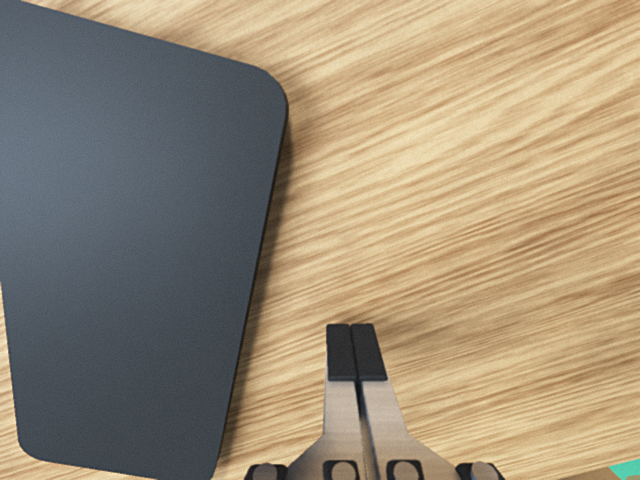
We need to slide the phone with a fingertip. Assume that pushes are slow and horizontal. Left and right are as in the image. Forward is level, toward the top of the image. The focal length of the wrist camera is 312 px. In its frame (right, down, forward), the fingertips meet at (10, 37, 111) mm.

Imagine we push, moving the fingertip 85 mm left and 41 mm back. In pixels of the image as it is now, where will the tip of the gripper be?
(135, 427)

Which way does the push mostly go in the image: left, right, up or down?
left

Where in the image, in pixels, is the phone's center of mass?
(133, 302)

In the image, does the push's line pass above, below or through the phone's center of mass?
Below it

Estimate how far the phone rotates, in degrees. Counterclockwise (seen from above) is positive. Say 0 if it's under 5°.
-26

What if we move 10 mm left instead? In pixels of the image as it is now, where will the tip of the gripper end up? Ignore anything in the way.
(320, 342)
